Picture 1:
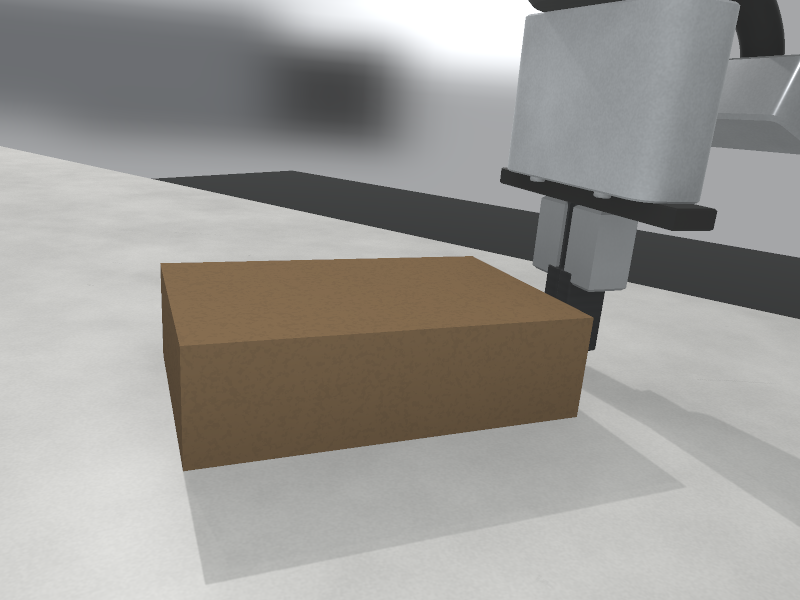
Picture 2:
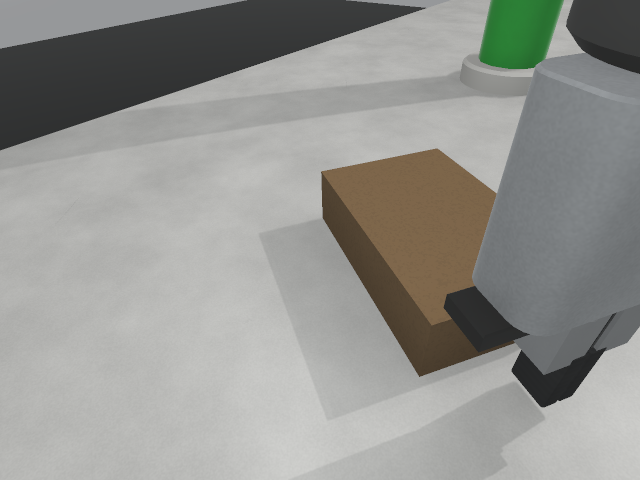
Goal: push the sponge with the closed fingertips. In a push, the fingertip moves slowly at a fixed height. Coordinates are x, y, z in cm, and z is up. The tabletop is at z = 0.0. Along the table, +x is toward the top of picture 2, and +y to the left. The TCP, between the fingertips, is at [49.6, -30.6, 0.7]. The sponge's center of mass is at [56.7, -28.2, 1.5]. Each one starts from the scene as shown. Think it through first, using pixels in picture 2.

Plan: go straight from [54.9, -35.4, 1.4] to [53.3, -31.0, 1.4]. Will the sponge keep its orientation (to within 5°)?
Center of mass: [430, 238]
Path: [603, 263] to [516, 291]
Looking along the push, its line passes 4.1 cm left of the center of mass.
Pushing on the left turns it clockwise.
Answer: No.

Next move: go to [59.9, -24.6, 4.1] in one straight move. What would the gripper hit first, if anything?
Path of the gripper's tip: [540, 382] to [352, 159]
Height above the table: 0.7 cm to 4.1 cm
After 1.3 cm, a finger hits the sponge at [486, 337].
Answer: The sponge

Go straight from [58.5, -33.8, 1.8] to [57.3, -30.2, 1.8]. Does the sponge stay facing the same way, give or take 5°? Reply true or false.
Center of mass: [430, 238]
Path: [534, 209] to [470, 226]
Looking along the push, its line passes 0.1 cm left of the center of mass.
That leaves almost no lever to turn it.
Answer: true

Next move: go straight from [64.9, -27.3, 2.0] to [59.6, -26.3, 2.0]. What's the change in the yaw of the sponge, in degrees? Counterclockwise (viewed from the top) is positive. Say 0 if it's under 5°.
Center of mass: [430, 238]
Path: [388, 152] to [383, 199]
Looking along the push, its line passes 2.4 cm right of the center of mass.
Pushing on the right turns it counterclockwise.
Answer: 7

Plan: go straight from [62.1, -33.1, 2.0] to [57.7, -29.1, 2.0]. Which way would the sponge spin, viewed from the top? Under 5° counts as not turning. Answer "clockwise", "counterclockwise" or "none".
Center of mass: [430, 238]
Path: [497, 171] to [445, 218]
The line of the push goes through the center of mass.
That leaves almost no lever to turn it.
Answer: none
